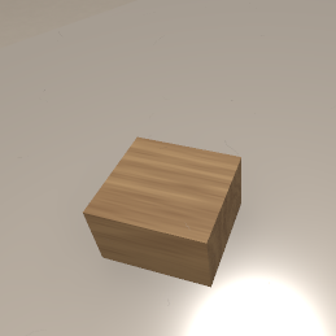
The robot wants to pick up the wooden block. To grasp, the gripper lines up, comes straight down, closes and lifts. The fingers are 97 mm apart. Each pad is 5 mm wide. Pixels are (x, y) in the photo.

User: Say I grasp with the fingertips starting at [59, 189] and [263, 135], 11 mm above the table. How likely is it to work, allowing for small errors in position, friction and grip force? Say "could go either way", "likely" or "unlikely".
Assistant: unlikely
